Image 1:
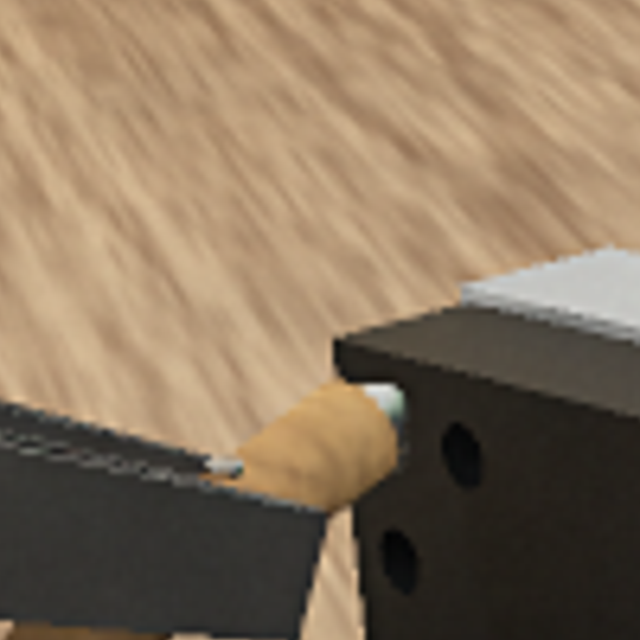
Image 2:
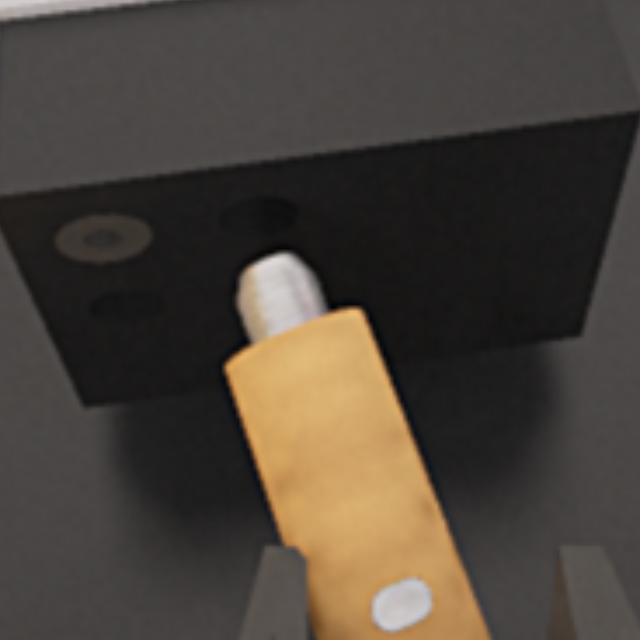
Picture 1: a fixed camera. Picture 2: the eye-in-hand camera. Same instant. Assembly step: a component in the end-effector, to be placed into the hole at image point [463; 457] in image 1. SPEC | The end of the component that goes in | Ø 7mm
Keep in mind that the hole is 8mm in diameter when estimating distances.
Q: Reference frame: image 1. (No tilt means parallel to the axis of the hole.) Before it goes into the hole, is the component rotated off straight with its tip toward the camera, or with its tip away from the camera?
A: It's rotated with its tip away from the camera.
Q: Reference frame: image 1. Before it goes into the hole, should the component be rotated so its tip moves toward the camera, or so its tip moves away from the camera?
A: It should be rotated so its tip moves toward the camera.
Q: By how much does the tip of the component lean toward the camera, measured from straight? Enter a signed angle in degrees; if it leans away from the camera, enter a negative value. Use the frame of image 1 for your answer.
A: -9°
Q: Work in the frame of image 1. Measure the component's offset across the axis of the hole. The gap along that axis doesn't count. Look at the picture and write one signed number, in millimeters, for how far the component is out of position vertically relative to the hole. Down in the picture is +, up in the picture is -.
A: -8.1 mm
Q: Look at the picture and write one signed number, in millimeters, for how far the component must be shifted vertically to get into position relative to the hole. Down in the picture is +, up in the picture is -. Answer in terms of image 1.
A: +8.1 mm
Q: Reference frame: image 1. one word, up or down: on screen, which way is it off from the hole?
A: up
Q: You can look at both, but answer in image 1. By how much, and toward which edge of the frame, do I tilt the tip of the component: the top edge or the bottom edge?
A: 17° toward the bottom edge
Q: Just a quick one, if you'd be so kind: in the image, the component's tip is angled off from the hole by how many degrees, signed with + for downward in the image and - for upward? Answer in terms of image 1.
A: -17°
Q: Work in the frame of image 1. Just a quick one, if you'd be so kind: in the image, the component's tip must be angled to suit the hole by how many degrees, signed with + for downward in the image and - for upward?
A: +17°
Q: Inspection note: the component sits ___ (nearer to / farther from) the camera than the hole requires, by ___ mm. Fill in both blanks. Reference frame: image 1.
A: Nearer to, 3.2 mm
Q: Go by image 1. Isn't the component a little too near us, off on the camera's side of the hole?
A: Yes
